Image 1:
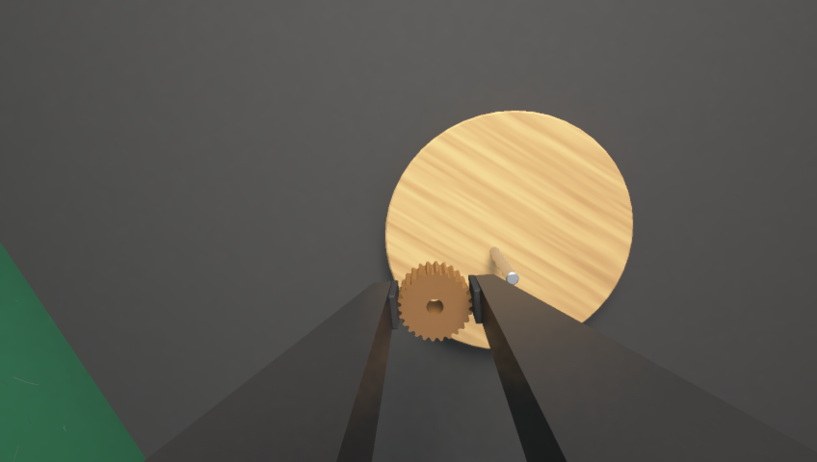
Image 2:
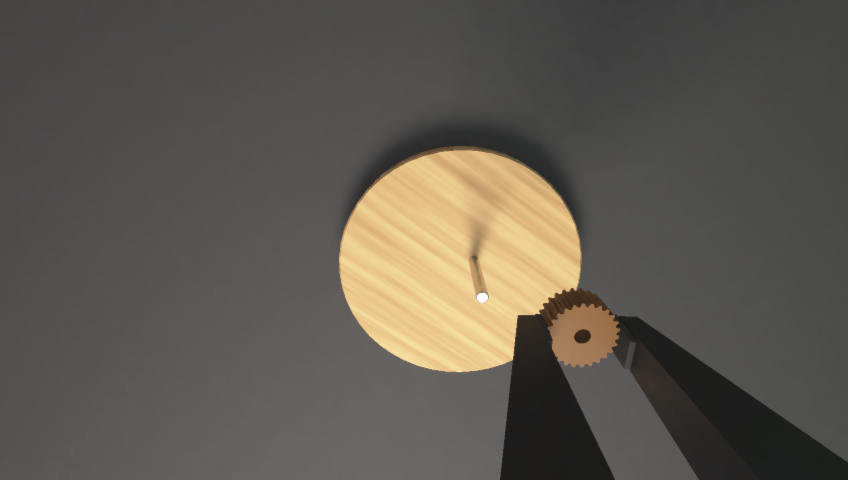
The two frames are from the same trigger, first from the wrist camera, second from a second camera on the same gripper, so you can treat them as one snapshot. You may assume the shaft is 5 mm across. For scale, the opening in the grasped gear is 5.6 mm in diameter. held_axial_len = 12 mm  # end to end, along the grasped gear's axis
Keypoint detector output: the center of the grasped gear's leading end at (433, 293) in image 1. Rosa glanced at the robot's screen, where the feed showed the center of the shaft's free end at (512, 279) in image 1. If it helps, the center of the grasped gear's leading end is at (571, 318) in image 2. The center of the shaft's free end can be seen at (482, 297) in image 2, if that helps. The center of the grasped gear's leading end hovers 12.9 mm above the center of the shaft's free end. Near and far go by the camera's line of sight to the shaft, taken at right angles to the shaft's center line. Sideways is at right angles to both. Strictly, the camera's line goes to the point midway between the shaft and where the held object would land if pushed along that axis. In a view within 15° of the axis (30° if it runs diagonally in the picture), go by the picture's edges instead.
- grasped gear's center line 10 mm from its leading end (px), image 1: (434, 305)
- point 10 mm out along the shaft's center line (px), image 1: (518, 288)
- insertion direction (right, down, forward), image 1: [0.03, -0.22, 0.98]
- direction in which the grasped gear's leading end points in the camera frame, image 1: [0.03, -0.22, 0.98]
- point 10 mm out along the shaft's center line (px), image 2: (485, 310)
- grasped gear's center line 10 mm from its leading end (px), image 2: (580, 333)
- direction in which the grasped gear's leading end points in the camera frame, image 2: [0.02, -0.33, 0.94]
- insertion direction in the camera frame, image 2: [0.02, -0.33, 0.94]
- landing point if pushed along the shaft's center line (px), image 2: (561, 302)
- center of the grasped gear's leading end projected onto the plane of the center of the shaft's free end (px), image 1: (432, 281)
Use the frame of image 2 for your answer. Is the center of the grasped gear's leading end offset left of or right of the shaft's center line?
right
